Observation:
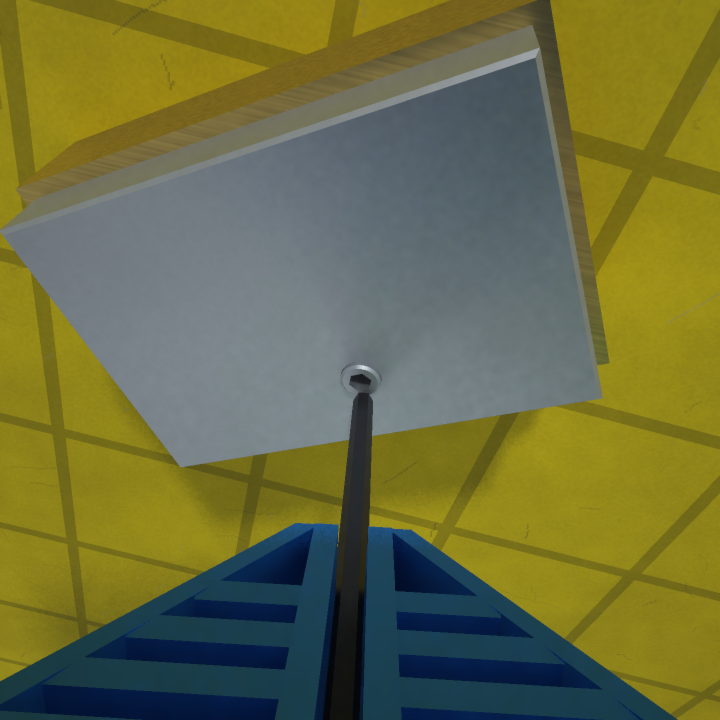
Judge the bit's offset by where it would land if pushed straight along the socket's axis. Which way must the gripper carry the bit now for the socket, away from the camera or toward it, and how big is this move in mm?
Toward the camera, 3.0 mm.
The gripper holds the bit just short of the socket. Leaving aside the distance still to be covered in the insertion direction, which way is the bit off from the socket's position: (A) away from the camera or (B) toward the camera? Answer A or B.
A
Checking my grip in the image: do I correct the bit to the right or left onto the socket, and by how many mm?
Left, 1.0 mm
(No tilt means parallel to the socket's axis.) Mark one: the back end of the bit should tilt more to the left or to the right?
left
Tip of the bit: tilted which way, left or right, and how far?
2° to the left
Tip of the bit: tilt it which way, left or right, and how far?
2° to the right
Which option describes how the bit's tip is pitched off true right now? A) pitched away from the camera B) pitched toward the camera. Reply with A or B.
A
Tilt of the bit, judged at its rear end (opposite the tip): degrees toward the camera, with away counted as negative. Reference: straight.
21°
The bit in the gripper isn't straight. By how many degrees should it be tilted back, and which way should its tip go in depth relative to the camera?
21°, tip toward the camera
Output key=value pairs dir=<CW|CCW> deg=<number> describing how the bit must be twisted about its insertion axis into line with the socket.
dir=CCW deg=21
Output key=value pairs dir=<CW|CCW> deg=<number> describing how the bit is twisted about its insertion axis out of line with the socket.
dir=CW deg=21
